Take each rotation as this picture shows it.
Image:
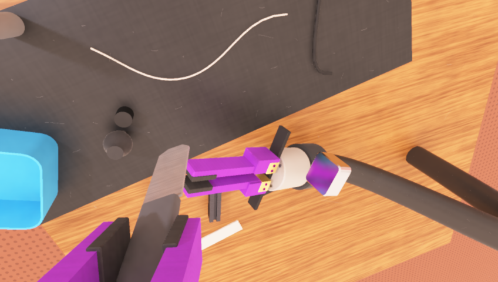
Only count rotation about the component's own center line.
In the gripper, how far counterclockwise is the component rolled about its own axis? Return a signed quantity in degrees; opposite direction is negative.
18
